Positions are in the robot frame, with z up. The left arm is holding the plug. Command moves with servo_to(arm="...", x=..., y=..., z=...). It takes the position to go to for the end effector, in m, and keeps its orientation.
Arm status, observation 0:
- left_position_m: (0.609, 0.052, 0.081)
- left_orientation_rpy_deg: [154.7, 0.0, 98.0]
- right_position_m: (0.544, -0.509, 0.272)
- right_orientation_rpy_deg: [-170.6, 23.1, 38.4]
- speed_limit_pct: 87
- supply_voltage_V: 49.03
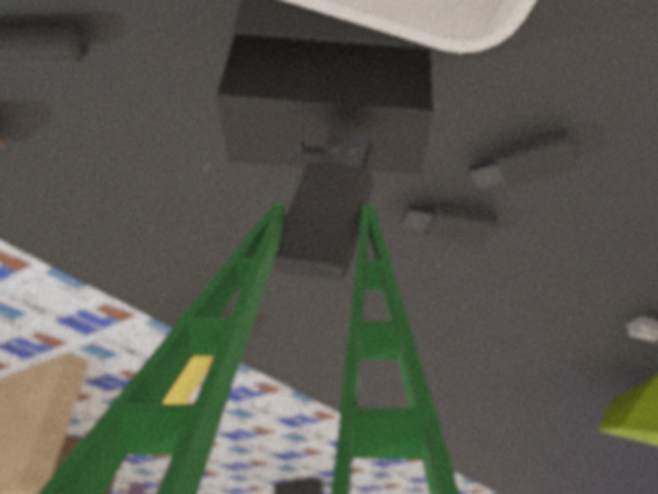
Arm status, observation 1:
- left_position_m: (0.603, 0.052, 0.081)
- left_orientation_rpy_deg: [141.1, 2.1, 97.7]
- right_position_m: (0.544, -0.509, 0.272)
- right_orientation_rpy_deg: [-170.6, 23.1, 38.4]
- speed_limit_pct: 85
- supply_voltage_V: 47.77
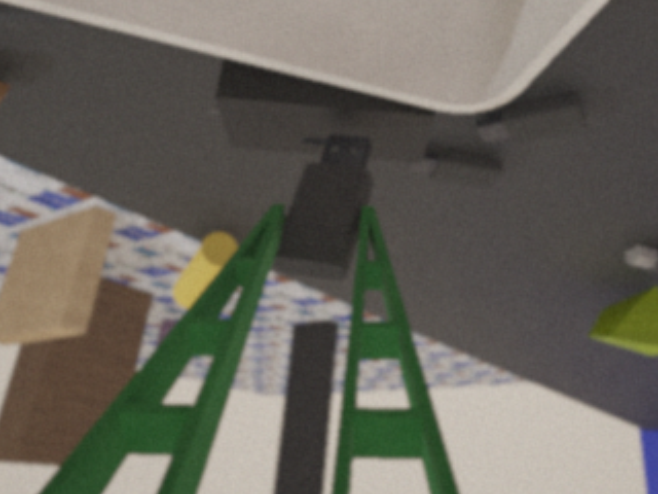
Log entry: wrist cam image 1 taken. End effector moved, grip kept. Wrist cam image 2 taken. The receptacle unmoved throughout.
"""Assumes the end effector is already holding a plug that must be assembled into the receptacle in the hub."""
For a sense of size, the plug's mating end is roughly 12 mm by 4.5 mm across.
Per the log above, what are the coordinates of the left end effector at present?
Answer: (0.603, 0.052, 0.081)

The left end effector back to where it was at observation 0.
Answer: servo_to(arm="left", x=0.609, y=0.052, z=0.081)

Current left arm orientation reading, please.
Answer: [141.1, 2.1, 97.7]

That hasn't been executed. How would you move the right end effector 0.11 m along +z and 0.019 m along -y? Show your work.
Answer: Now at (0.544, -0.509, 0.272)
Move by (0.000, -0.019, 0.110)
x: 0.544 + 0.000 = 0.544
y: -0.509 - 0.019 = -0.528
z: 0.272 + 0.110 = 0.382
=> servo_to(arm="right", x=0.544, y=-0.528, z=0.382)
